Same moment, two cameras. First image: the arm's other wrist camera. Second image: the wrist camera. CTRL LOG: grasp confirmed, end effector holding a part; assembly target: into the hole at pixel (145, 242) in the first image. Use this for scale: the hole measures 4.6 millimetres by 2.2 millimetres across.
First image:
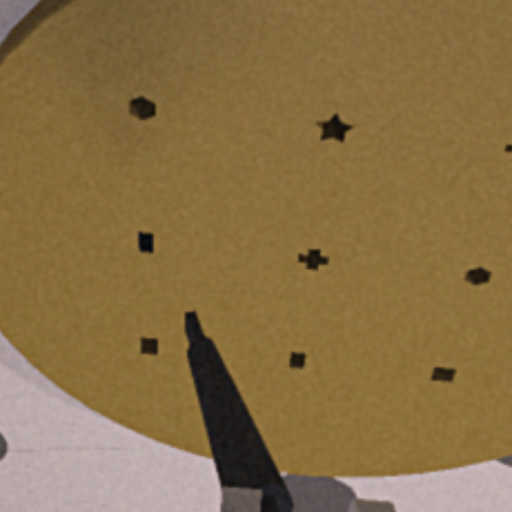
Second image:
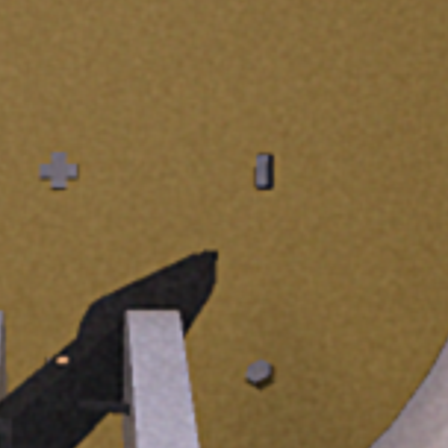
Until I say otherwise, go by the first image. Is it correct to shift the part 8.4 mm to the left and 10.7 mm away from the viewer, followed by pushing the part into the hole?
No. Tilt the part's back end 19° to the left and 9° away from the viewer, pivoting on its tip. Then make that move, and push it straight in.

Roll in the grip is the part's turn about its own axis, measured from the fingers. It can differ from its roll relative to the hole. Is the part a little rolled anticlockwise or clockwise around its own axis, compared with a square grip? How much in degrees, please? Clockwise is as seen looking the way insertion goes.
Anticlockwise, 1°
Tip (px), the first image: [189, 320]
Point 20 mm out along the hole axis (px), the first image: [131, 338]
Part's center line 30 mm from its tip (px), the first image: [247, 475]
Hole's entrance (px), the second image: [264, 171]
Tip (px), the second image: [211, 265]
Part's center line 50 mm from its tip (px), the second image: [70, 396]
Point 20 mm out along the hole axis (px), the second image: [286, 182]
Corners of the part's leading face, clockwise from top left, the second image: [204, 249], [217, 249], [217, 282], [204, 281]
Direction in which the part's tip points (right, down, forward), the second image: [0.34, -0.26, 0.90]
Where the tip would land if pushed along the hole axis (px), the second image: [194, 243]
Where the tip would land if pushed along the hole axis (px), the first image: [203, 206]

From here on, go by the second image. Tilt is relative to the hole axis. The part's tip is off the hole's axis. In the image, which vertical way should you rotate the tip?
Down

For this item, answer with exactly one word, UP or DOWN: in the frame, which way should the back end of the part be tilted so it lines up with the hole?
UP

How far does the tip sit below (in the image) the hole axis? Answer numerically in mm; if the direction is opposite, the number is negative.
9.9
